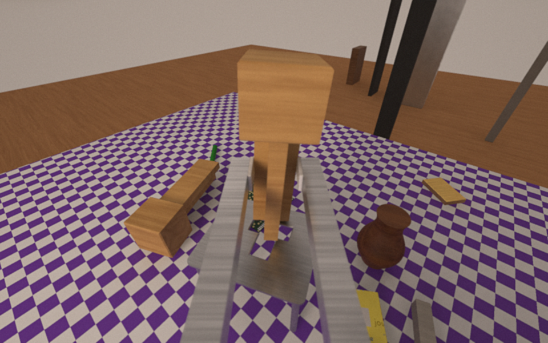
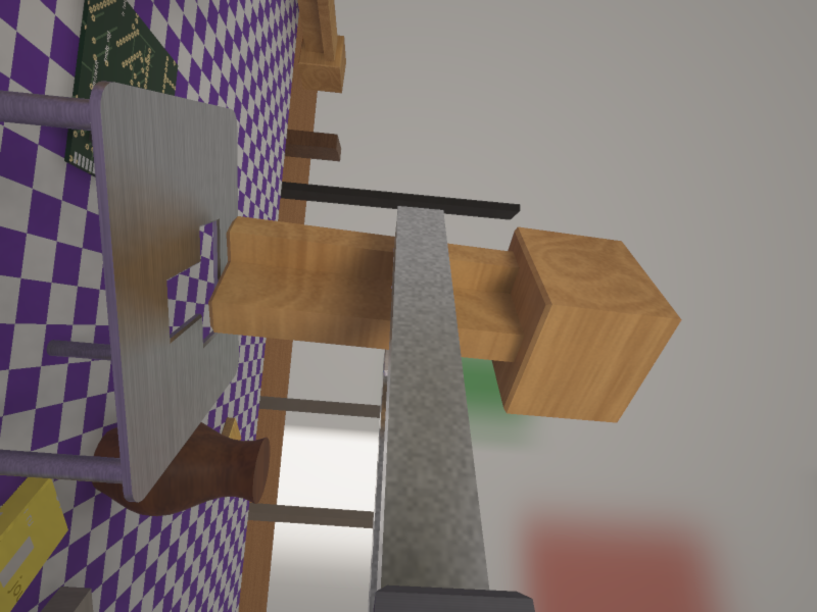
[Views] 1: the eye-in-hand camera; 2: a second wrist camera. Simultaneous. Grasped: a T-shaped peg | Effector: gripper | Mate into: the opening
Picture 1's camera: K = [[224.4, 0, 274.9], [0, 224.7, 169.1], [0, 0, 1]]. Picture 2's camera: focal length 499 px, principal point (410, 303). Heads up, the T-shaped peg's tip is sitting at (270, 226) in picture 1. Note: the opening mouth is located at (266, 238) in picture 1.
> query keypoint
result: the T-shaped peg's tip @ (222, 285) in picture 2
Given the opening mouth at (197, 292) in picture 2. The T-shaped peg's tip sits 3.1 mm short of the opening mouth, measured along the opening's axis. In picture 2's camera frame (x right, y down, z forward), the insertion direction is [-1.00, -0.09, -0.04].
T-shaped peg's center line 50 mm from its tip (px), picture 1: (275, 171)
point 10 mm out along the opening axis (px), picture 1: (266, 229)
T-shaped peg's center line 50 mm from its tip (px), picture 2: (407, 305)
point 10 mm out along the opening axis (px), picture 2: (238, 295)
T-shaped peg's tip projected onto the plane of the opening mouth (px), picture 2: (210, 284)
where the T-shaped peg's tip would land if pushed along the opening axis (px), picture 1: (270, 229)
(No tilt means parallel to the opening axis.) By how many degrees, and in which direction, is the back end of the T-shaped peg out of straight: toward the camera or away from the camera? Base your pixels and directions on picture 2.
5°, away from the camera
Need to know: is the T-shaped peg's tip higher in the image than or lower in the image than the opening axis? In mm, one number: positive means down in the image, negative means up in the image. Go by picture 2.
-2.4
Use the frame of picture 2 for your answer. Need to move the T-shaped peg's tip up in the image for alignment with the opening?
no
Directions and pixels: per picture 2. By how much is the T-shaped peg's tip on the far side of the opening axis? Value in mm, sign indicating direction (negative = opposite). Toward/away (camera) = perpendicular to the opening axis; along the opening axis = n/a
8.4
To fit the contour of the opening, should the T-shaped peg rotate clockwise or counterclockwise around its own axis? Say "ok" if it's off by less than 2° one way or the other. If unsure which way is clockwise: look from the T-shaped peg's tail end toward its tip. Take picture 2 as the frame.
clockwise
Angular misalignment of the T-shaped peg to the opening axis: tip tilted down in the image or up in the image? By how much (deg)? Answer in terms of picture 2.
up, 1°
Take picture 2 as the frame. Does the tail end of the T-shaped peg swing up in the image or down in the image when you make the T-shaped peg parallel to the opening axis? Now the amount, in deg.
up, 1°
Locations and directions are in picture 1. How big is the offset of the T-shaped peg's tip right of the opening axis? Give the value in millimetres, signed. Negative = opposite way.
3.6
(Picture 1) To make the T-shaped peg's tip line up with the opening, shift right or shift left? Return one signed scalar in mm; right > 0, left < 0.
-3.6
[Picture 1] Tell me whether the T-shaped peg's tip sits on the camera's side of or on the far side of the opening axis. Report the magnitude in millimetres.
far side, 8.0 mm
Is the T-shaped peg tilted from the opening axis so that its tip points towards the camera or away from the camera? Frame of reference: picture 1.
towards
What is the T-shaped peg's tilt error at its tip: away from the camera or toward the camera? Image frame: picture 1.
The tip is off by 3° toward the camera.
